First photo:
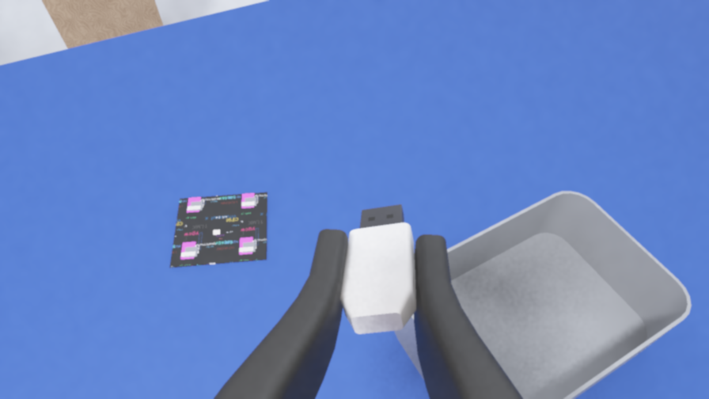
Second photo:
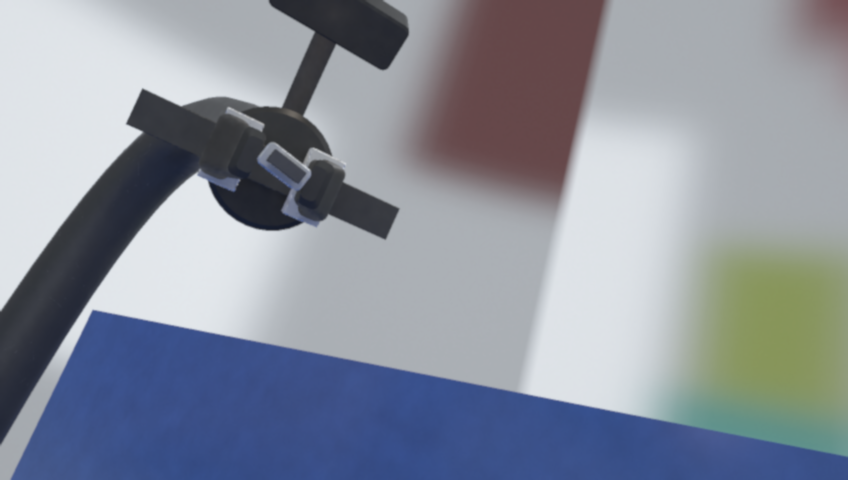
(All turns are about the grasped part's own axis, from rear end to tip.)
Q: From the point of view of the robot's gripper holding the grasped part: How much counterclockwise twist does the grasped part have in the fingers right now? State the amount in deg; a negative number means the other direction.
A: 13
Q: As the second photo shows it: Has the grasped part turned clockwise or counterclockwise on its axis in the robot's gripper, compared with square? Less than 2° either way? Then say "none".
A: clockwise
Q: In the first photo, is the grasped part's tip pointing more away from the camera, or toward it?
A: away
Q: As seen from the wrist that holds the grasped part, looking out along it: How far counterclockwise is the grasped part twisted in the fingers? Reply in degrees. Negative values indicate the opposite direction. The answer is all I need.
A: 13
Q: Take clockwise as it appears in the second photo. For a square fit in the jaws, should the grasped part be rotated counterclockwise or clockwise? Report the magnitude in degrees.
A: counterclockwise, 13°
